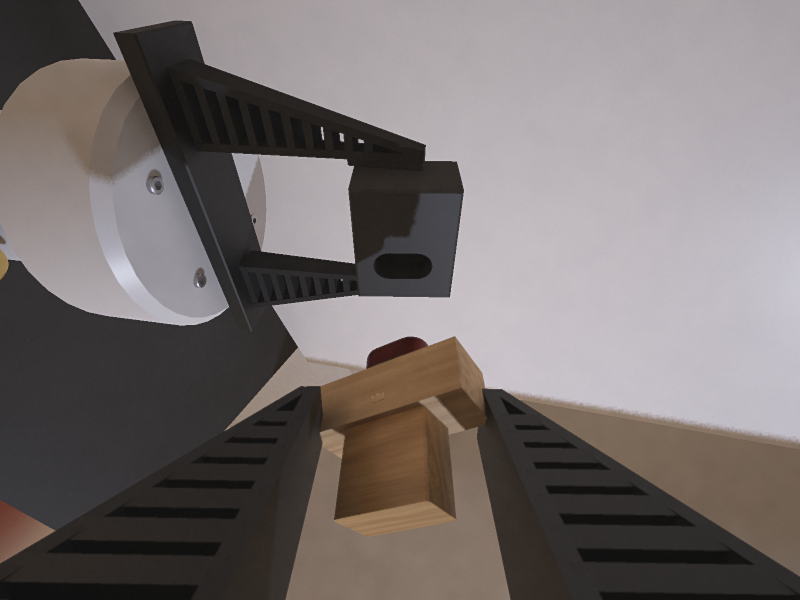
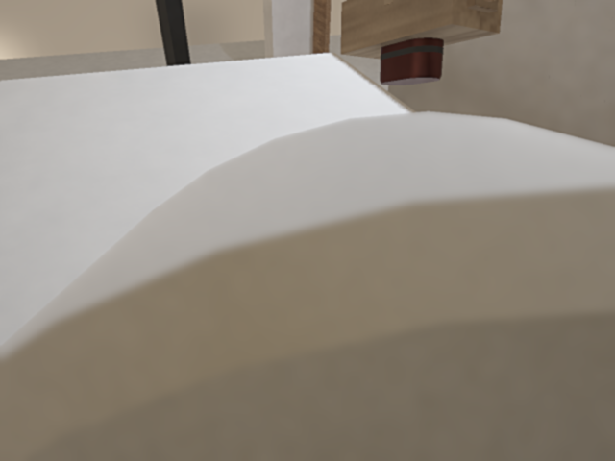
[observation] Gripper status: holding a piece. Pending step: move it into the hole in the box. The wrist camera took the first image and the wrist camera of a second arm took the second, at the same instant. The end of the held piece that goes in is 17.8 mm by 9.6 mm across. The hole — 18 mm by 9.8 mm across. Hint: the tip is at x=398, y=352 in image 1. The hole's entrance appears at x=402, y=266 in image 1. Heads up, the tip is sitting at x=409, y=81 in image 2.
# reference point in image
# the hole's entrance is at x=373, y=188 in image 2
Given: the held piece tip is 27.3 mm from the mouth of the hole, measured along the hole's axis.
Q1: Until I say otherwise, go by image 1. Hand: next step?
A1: Roll the piece 31 deg clockwise, as seen from its tail end. Move the piece 0.9 mm right and 8.0 mm toward the camera. Then push it straight in.

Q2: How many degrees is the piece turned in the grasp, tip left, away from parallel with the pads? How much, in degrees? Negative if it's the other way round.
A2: 0

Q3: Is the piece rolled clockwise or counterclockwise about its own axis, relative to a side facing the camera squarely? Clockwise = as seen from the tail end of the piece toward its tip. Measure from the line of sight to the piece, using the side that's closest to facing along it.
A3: counterclockwise

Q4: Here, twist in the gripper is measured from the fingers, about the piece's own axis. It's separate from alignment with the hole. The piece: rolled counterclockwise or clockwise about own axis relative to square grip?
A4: counterclockwise
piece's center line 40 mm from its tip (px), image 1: x=394, y=520
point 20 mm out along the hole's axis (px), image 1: x=402, y=312
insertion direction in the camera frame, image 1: [0.01, -0.68, 0.73]
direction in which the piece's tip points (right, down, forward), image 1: [0.01, -0.68, 0.73]
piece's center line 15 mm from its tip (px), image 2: x=412, y=17
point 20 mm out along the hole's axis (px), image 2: x=376, y=111
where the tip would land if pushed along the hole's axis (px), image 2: x=403, y=189
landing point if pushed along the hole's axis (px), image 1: x=399, y=286
